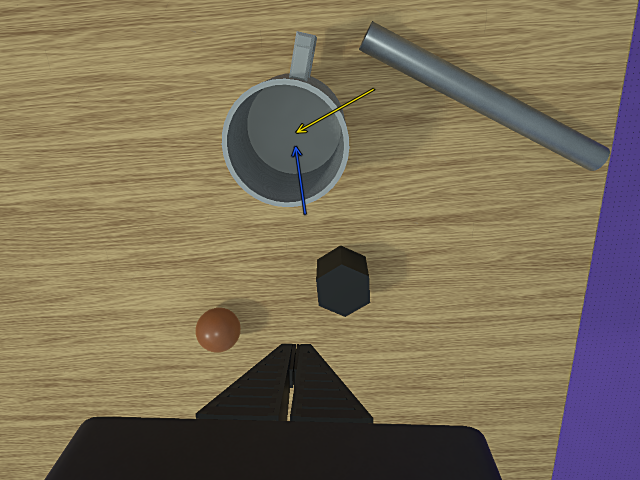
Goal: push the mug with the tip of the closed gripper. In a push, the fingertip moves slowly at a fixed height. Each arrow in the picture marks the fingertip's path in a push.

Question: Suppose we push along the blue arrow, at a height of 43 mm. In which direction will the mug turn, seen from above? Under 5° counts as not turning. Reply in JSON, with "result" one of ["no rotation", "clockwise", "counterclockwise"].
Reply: {"result": "no rotation"}
